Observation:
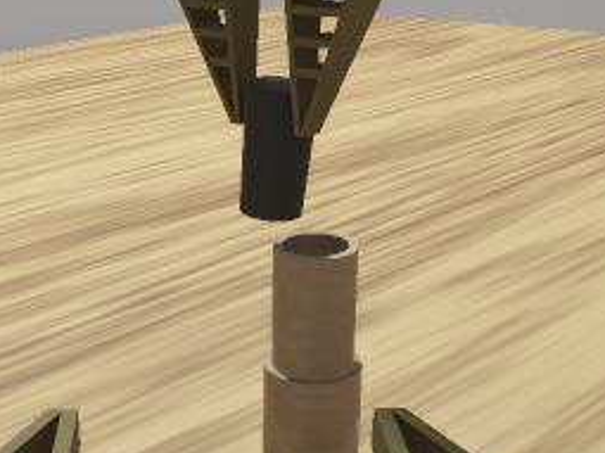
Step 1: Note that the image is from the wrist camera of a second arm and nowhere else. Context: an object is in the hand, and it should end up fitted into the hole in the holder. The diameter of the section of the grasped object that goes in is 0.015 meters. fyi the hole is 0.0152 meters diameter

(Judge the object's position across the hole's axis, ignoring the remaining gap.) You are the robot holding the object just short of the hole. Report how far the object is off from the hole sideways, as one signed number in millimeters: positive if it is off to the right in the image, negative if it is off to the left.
-10.1 mm

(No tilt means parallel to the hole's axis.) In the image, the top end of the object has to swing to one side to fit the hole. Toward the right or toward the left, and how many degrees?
Toward the left, 5°

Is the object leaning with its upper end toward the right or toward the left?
Its upper end is leaning toward the right.

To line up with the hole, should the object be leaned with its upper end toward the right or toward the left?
Its upper end should be leaned toward the left.
